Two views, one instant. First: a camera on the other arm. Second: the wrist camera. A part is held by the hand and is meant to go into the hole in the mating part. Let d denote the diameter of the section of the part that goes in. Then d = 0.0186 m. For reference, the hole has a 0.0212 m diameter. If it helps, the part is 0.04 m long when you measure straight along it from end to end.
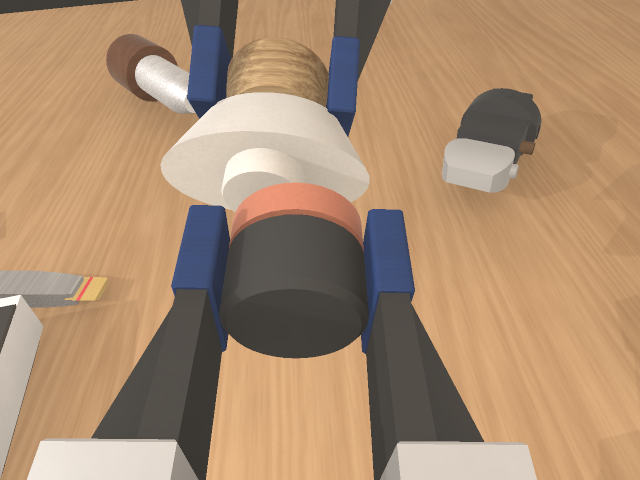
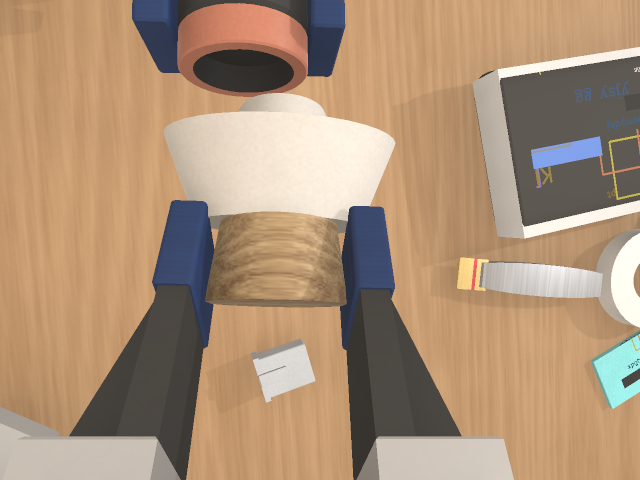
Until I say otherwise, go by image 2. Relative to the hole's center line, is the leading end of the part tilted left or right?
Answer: right

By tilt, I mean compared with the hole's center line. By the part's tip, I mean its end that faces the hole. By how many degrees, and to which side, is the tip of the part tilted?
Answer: 2° to the right

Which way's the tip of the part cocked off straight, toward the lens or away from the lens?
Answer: Away

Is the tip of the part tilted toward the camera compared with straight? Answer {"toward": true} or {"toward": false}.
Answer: {"toward": false}
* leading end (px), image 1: (262, 198)
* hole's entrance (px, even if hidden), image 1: (297, 228)
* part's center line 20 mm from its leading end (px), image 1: (271, 136)
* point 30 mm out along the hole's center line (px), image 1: (300, 139)
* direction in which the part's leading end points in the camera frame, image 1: [-0.04, 0.82, -0.58]
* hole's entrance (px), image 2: (244, 73)
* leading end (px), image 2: (282, 112)
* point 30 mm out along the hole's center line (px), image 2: (244, 212)
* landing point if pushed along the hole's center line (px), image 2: (282, 73)
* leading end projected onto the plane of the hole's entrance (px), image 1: (259, 227)
